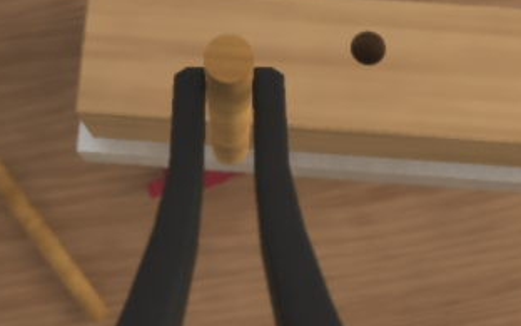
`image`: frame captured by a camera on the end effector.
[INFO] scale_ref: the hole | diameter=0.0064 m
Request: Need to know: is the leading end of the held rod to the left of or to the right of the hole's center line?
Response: left
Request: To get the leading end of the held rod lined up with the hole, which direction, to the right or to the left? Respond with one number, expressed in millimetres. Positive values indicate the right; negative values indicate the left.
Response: 24.9
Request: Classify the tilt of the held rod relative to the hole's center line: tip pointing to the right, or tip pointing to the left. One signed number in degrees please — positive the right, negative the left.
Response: -1
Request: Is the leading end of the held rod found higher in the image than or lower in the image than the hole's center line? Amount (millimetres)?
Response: 19.4 mm lower
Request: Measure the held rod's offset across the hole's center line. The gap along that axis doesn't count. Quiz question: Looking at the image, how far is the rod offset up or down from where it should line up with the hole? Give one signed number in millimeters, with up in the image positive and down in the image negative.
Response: -19.4 mm
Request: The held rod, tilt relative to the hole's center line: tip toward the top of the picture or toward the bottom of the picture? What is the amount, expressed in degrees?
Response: 1° down
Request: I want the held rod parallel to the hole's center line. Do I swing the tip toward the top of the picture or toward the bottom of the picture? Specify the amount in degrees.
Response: 1° up
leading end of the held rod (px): (230, 147)
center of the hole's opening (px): (368, 48)
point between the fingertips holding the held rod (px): (229, 77)
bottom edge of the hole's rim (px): (368, 65)
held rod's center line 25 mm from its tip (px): (229, 116)
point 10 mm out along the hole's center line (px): (373, 33)
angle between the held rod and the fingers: 55°
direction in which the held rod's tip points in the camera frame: [-0.01, 0.27, 0.96]
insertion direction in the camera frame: [0.00, 0.26, 0.97]
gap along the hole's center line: 7.4 mm
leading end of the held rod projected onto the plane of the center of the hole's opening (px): (230, 154)
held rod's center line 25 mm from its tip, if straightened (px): (227, 118)
